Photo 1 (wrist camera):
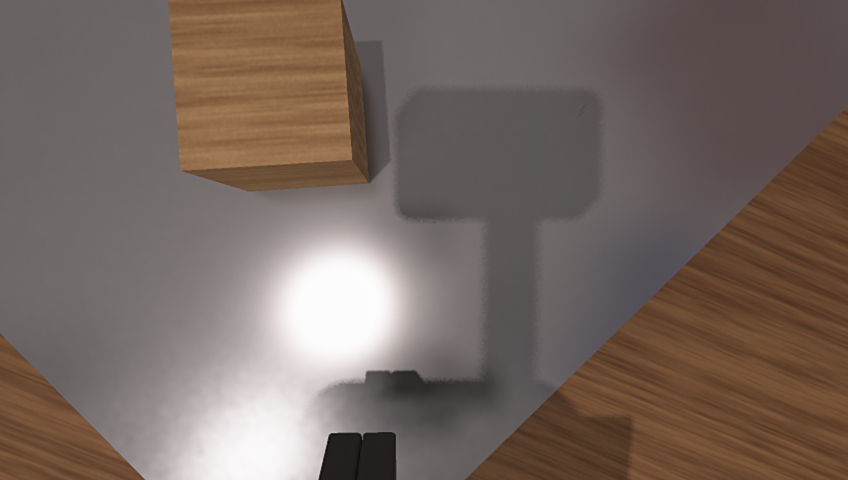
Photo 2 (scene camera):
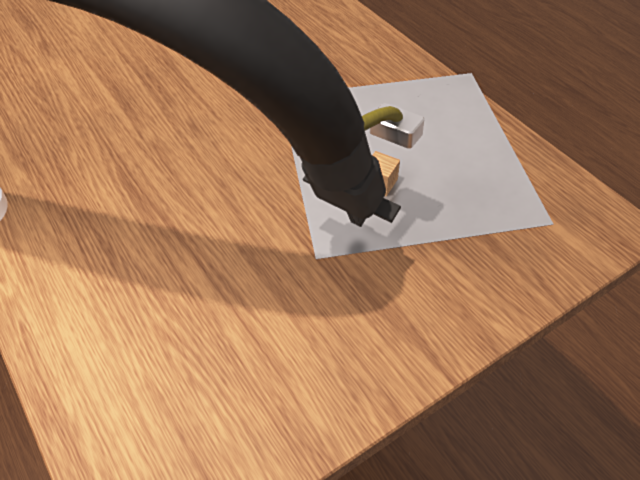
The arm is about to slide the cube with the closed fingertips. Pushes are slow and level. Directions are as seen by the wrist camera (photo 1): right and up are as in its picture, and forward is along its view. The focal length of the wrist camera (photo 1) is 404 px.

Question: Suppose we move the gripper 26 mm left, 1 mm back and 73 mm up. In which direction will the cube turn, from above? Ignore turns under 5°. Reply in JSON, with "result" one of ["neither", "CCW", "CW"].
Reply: {"result": "CW"}
